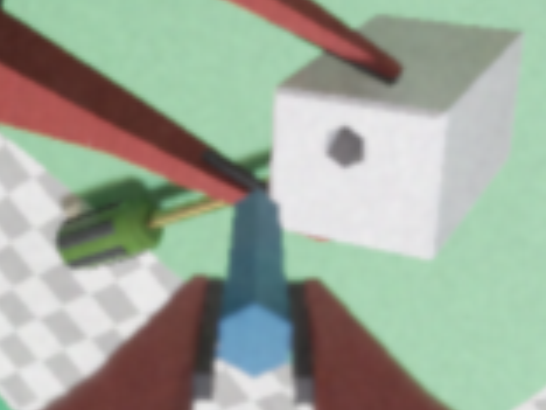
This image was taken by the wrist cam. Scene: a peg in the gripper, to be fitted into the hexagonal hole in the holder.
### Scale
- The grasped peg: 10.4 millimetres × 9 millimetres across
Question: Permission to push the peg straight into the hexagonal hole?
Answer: No. Tilt the peg's rear end 23 deg left and 12 deg down in the image, pivoting on its tip. Turn it 3 deg clockwise, as seen from its rear end. Move the peg 1.5 mm left and 4.4 mm down in the image. Then push it straight in.
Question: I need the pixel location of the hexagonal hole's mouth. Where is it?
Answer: (345, 146)
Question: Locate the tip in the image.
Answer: (257, 216)
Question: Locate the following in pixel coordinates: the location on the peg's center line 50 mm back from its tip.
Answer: (255, 290)
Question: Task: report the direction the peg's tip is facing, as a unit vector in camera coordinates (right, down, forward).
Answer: [0.11, -0.23, 0.97]
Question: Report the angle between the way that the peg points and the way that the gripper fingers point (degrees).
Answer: 0 deg
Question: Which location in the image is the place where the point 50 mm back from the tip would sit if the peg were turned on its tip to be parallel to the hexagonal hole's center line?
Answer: (126, 334)
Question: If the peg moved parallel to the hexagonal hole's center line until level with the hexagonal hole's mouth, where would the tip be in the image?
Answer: (352, 129)
